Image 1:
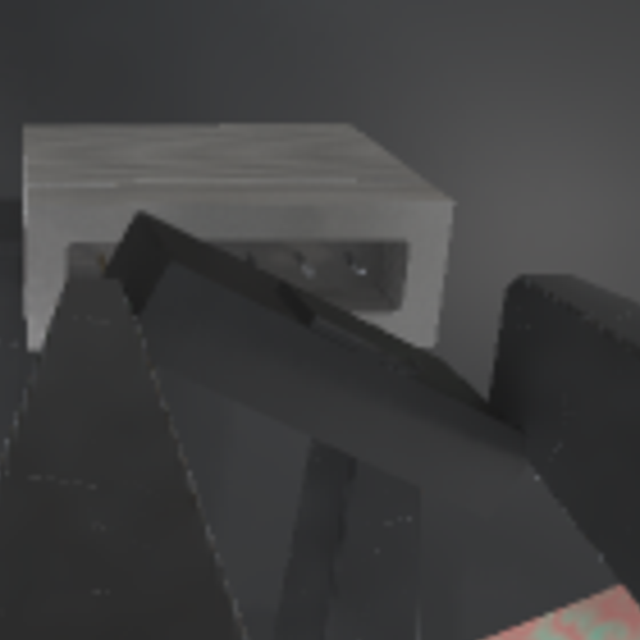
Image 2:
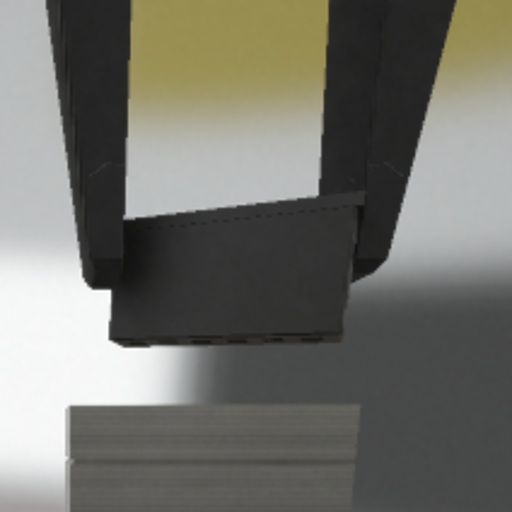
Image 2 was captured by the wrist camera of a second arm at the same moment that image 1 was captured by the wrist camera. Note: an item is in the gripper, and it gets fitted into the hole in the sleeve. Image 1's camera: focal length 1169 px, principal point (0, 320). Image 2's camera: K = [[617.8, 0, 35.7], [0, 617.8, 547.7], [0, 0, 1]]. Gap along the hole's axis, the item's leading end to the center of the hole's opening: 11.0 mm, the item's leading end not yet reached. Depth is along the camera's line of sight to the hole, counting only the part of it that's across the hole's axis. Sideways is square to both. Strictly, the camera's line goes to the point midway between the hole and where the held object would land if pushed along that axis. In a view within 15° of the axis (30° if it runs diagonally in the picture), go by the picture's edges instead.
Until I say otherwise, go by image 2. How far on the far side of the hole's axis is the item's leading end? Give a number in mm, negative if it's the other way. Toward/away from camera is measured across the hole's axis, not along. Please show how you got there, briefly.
Image 2: leading end at (219, 341), hole at (201, 406)
Image 1: leading end at (275, 319), hole at (235, 277)
Let g be the gap along the axis, d the offset away from image 2's camera, and s the offset to the right in image 2
s ≈ 2.5 mm
In image 2 it looks 11.0 mm out along the axis: 1.0 g - 0.04 d = 11.0
In image 1 it looks 1.4 mm across the axis (right is positive): 0.72 d + 0.69 s = 1.4
Solving: g = 11.0 mm, d = -0.5 mm
Answer: -0.5

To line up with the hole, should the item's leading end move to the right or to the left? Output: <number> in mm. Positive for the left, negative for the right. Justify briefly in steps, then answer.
Leading end at (219, 341), hole at (201, 406)
Gap along the axis ≈ 11.0 mm
Pushed straight in, it lands at (215, 405)
Its miss has a component of 14.3 px to the right
Scale that way ≈ 5.78 px/mm
Offset = 14.3 / 5.78 = 2.5 mm
Answer: 2.5

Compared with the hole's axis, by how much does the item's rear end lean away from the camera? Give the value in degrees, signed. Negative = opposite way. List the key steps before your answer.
Leading end at (219, 341)
20 mm back along its center line: (231, 219)
If it were straight, that would be at (225, 218)
The difference has a component of 1.4 px further from the camera
At about 1.94 px/mm, that's 1.4 / 1.94 = 0.7 mm
Its rear end leans asin(0.7 / 20) = 2° that way, so its leading end points nearer to the camera
Answer: 2

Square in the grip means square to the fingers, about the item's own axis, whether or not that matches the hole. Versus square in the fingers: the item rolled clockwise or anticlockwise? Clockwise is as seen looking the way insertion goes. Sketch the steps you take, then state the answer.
Across its leading end, its midline runs from (114, 344) to (342, 338)
Square in the fingers, that would run from (108, 335) to (329, 348)
So it's rolled about 28° clockwise
Answer: clockwise

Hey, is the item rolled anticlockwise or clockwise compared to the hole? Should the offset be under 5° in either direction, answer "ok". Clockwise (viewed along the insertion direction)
clockwise
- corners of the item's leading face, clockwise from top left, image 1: (137, 207), (445, 359), (402, 423), (98, 278)
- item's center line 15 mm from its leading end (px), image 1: (319, 373)
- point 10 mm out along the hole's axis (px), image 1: (253, 307)
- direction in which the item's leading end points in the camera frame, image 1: [-0.06, -0.34, 0.94]
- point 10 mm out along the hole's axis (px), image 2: (204, 348)
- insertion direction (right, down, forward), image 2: [0.00, 0.98, 0.18]
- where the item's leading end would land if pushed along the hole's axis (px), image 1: (255, 285)

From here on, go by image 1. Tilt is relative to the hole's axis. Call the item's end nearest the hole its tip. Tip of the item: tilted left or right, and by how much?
Left by 3°

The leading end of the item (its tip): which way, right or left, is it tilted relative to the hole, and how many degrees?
Left, 3°
